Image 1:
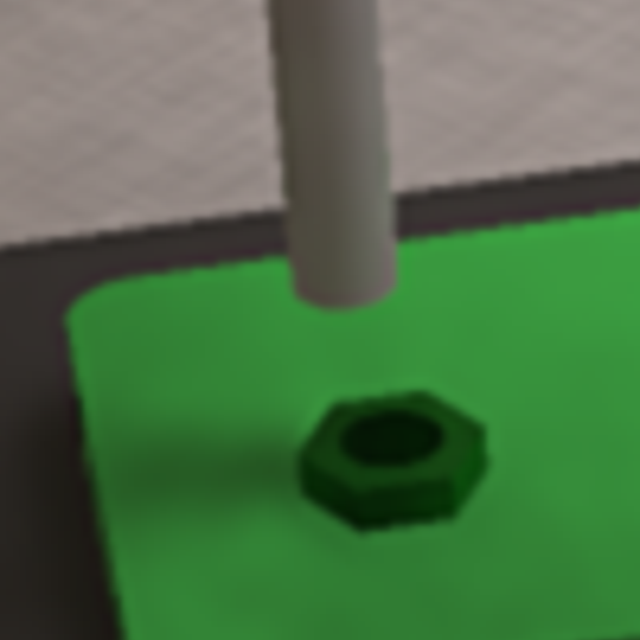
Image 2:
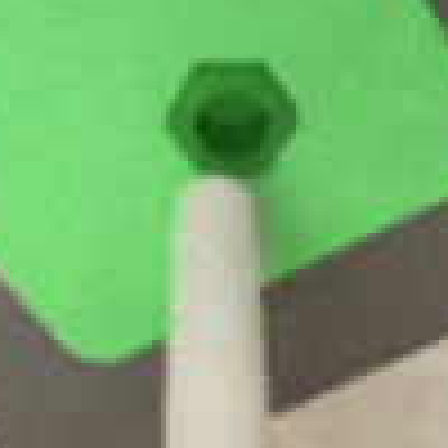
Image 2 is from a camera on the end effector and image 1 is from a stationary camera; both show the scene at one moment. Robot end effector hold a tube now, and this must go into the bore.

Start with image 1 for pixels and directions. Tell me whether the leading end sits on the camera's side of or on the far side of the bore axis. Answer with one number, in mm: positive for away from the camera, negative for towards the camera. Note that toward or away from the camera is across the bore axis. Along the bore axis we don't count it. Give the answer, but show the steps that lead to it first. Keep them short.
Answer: Image 1: leading end at (344, 281), bore at (391, 439)
Image 2: leading end at (213, 211), bore at (231, 126)
Let g be the gap along the axis, d the offset away from image 1's camera, and s the offset to the right in image 1
s ≈ -4.8 mm
In image 1 it looks 21.2 mm out along the axis: 0.84 g + 0.54 d = 21.2
In image 2 it looks -3.4 mm across the axis (right is positive): -0.91 d - 0.42 s = -3.4
Solving: g = 21.4 mm, d = 6.0 mm
=> +6.0
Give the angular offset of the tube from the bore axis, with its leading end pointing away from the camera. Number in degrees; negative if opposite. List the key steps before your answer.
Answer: If it were straight, the tube would be seen about 59° from end-on
It's seen about 59° from end-on
Its tail end leans 59 - 59 = 0°
=> 0
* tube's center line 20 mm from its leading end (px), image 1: (333, 150)
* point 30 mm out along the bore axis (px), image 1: (378, 244)
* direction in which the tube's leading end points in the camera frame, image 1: [0.10, 0.78, 0.62]
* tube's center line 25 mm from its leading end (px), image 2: (215, 287)
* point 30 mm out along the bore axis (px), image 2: (232, 201)
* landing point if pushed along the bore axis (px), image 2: (214, 157)
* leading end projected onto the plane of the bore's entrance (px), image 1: (354, 418)
